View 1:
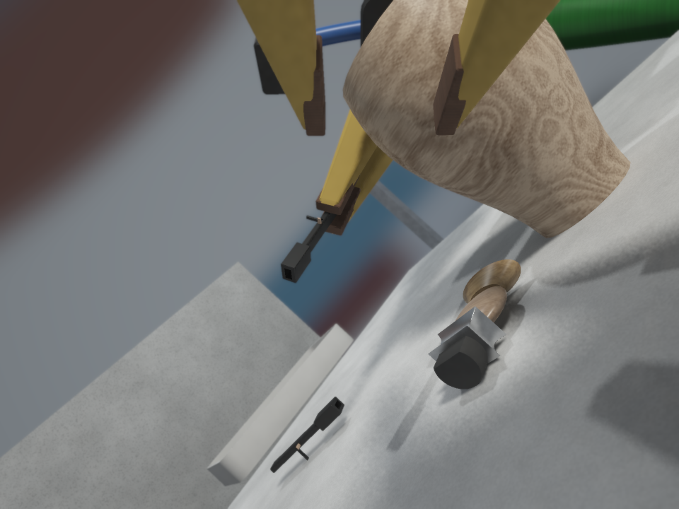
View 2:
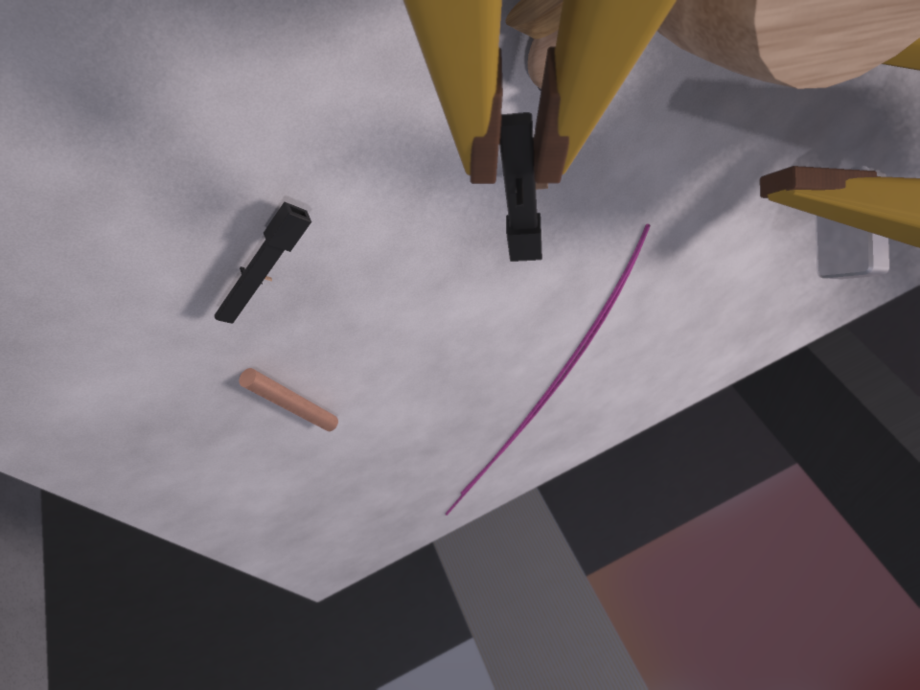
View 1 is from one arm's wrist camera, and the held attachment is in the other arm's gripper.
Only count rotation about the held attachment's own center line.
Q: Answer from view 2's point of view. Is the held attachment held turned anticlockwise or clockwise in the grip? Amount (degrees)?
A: Clockwise, 1.2 deg
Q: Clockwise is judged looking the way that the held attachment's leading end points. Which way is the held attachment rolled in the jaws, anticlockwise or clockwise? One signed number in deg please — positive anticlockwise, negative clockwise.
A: -1.2
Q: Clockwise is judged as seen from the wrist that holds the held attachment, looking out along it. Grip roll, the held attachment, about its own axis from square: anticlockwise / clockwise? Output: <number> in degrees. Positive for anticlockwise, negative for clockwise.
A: -1.2
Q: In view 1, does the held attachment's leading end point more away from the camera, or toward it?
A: Toward
